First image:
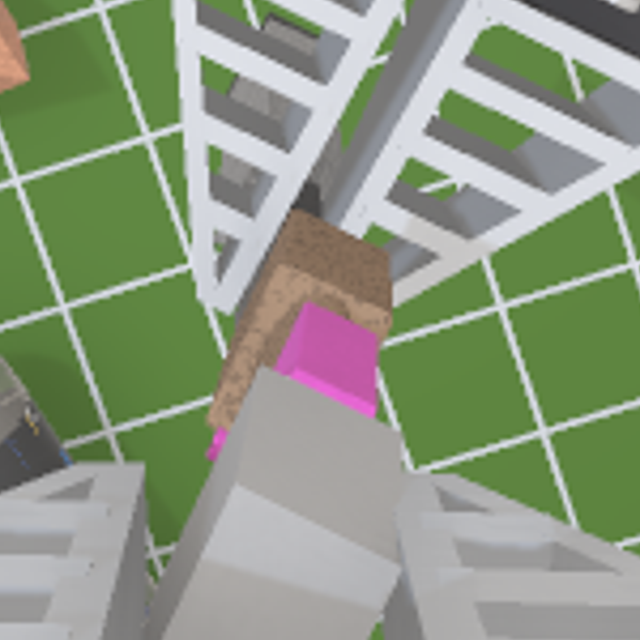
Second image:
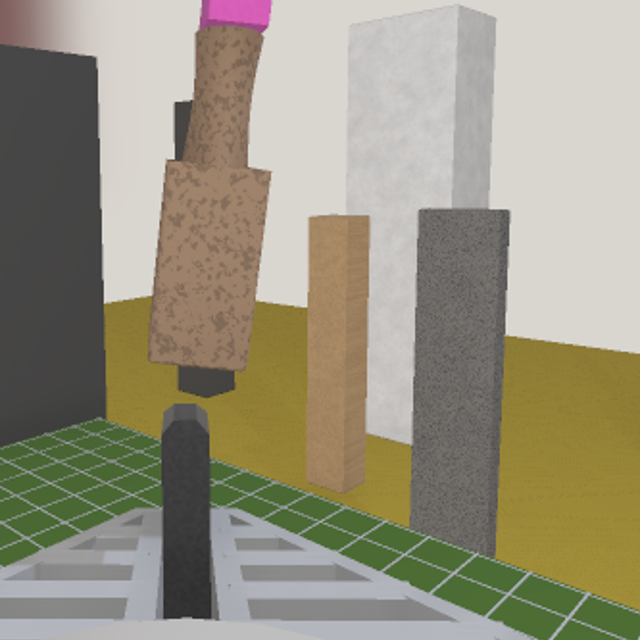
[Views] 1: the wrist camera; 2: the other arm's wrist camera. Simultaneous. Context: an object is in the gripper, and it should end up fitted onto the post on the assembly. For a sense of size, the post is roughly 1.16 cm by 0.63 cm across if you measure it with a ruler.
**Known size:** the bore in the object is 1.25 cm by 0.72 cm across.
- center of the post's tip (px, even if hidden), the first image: [281, 333]
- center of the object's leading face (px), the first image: [309, 301]
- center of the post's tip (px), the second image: [185, 411]
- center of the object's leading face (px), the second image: [193, 348]
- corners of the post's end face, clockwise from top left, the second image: [174, 403], [196, 403], [197, 420], [173, 420]
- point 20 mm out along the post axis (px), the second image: [183, 266]
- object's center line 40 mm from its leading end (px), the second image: [231, 13]
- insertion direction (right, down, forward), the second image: [0.01, 1.00, 0.08]
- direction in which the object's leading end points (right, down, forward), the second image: [-0.10, 0.98, 0.16]
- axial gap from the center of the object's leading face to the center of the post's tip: 10.4 mm
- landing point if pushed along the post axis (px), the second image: [194, 430]
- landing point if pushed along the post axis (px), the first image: [307, 263]
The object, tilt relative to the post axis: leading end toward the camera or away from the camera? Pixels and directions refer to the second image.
away
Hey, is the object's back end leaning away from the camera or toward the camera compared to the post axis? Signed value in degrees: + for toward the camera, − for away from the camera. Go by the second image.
+5
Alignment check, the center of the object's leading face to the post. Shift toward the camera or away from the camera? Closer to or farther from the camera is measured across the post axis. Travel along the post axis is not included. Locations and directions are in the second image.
away
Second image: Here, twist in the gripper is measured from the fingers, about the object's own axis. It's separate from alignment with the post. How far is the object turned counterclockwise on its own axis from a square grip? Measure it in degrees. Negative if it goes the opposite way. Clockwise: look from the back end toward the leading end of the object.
-24
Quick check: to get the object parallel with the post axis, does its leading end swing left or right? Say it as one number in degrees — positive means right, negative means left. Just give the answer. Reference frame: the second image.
+7
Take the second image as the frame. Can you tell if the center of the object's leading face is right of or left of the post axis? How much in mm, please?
right, 1.2 mm
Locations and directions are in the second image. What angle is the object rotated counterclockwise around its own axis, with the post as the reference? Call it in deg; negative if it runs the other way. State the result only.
+2
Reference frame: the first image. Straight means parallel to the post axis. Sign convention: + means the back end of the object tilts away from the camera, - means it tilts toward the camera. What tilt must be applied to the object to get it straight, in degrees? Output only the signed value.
+8
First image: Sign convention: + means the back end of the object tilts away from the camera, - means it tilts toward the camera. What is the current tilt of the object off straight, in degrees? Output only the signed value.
-8
